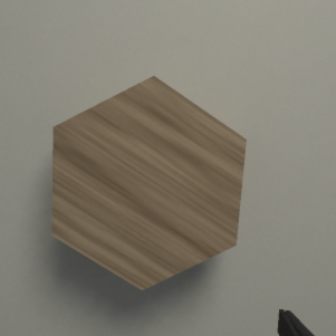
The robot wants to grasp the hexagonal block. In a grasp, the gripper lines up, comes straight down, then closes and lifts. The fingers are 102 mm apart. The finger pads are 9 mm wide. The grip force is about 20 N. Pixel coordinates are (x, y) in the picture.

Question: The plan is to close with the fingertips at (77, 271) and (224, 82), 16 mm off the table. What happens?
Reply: It's held firmly, and lifts cleanly.
